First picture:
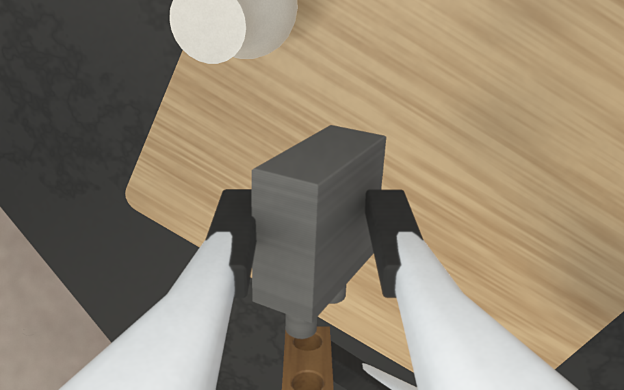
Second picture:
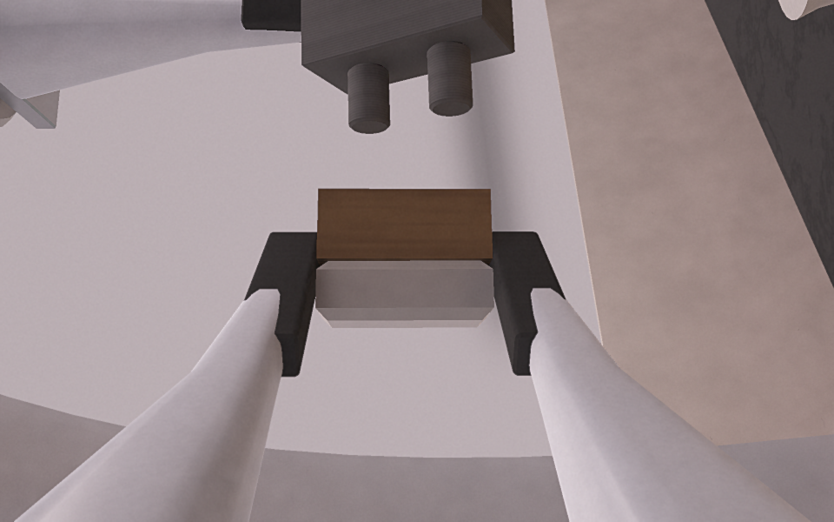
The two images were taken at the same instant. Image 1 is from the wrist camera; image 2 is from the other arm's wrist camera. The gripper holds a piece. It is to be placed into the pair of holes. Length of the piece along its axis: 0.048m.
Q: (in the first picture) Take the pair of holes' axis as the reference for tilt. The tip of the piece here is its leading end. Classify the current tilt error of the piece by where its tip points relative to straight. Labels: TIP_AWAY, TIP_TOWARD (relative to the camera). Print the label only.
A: TIP_AWAY
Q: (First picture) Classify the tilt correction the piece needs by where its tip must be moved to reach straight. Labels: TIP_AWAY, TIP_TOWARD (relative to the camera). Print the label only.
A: TIP_TOWARD
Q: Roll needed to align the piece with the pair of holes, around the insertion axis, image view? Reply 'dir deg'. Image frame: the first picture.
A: ccw 28.7
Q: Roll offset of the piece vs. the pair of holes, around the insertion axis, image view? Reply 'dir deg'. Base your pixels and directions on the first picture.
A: cw 28.7
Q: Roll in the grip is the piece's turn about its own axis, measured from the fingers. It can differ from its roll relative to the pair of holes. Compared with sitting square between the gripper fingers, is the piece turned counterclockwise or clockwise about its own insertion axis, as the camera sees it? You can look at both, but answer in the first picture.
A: Clockwise
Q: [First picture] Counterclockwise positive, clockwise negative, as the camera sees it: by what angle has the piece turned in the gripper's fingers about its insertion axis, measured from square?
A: -28.8°
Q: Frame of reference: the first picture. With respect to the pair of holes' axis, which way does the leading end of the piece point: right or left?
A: left
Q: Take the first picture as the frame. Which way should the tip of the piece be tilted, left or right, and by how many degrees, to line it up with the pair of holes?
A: Right, 2.0 degrees
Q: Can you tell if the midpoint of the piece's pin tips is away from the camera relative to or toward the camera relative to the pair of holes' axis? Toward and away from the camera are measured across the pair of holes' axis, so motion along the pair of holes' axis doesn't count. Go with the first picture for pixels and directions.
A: away
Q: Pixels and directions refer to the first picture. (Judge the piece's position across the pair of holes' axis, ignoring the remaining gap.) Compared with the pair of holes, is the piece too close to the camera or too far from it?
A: Too far
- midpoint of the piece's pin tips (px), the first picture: [316, 312]
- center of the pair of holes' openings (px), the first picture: [307, 360]
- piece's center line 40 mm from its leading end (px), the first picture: [323, 180]
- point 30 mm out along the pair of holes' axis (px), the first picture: [307, 269]
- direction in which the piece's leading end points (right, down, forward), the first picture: [-0.04, 0.91, 0.42]
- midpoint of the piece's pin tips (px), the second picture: [409, 118]
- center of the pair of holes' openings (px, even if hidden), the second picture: [404, 199]
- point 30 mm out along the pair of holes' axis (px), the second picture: [403, 56]
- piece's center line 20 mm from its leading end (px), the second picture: [406, 23]
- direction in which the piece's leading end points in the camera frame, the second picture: [0.03, 0.98, -0.19]
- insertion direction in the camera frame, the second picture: [0.01, 0.98, -0.22]
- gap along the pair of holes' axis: 15.5 mm
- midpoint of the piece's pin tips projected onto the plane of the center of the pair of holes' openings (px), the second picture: [409, 195]
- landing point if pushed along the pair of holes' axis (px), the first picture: [316, 357]
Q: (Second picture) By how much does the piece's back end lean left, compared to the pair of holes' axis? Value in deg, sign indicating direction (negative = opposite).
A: 1.5
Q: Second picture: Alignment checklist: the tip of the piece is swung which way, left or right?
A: right
